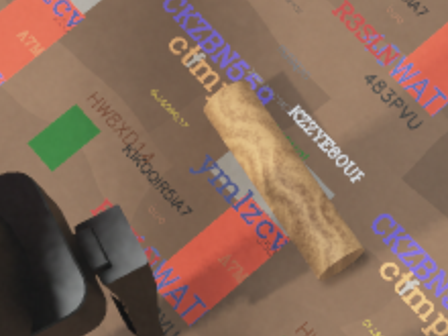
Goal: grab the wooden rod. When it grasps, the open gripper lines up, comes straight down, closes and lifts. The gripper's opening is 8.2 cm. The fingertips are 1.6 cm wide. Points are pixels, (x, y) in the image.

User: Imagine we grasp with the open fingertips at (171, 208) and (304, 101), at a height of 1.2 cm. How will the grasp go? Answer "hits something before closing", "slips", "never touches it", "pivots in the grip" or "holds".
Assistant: holds
